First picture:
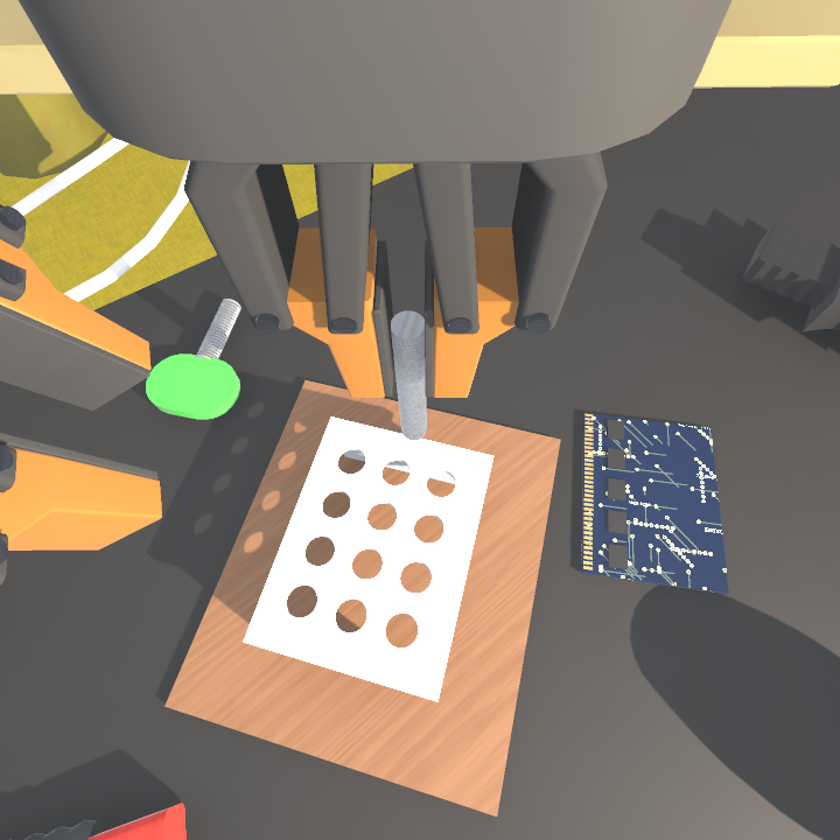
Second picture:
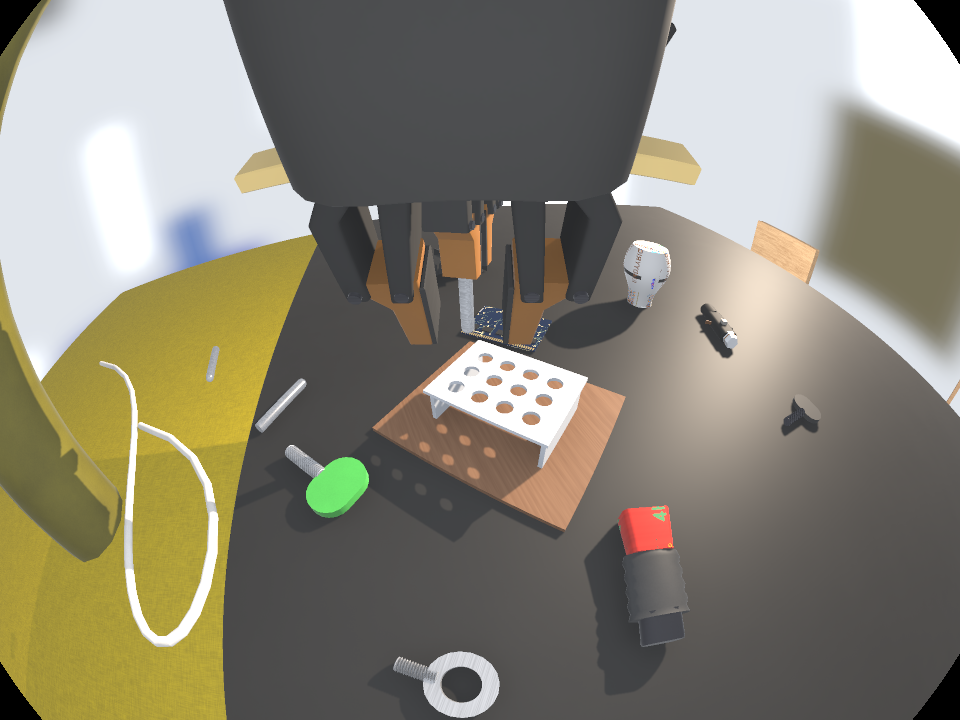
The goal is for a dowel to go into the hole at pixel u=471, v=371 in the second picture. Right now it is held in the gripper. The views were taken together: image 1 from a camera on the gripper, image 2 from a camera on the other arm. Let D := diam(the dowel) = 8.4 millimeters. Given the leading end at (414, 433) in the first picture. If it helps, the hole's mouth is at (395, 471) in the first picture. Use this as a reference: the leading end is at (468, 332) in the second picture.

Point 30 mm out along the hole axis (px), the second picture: (469, 333)
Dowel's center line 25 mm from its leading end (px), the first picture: (412, 395)
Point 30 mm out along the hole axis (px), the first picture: (390, 437)
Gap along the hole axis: 25.3 mm
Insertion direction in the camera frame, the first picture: [0.02, 0.45, 0.89]
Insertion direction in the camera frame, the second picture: [0.02, 0.80, 0.61]
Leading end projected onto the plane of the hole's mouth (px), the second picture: (469, 363)
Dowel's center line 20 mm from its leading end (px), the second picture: (466, 304)
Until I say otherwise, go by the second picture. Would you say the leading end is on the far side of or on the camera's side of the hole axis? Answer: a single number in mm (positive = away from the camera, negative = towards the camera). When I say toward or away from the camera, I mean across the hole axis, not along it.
8.4
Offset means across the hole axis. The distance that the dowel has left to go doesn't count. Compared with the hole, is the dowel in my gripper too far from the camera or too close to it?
It's too far from the camera.
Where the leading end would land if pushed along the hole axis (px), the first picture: (416, 462)
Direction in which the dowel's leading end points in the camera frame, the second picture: [0.03, 0.80, 0.60]
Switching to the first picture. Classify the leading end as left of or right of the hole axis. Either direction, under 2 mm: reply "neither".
Right
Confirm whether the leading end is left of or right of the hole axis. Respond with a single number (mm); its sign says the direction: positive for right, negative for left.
8.0
